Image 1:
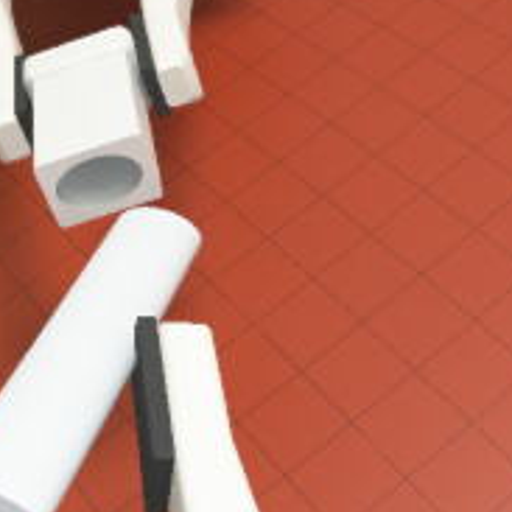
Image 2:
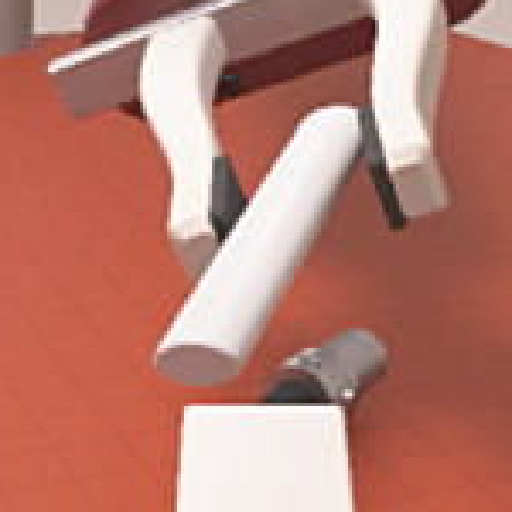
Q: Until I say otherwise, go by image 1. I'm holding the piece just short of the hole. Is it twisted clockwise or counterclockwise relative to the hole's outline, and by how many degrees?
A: Clockwise, 21 degrees.
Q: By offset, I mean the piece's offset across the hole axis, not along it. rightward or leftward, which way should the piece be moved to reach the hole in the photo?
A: leftward
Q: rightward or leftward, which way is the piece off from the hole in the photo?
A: rightward
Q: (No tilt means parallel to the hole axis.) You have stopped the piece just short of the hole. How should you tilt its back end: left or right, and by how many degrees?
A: Right, 23°
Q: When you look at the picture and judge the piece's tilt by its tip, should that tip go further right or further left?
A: The tip should go further left.
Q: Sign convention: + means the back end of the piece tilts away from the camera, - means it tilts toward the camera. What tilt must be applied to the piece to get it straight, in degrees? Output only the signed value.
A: +7
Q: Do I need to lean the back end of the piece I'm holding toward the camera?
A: No.
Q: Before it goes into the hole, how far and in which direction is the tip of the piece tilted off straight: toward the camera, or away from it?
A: 7° away from the camera
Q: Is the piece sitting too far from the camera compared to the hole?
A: No
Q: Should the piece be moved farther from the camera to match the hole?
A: Yes
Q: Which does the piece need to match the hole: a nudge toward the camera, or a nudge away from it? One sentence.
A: It needs a nudge away from the camera.
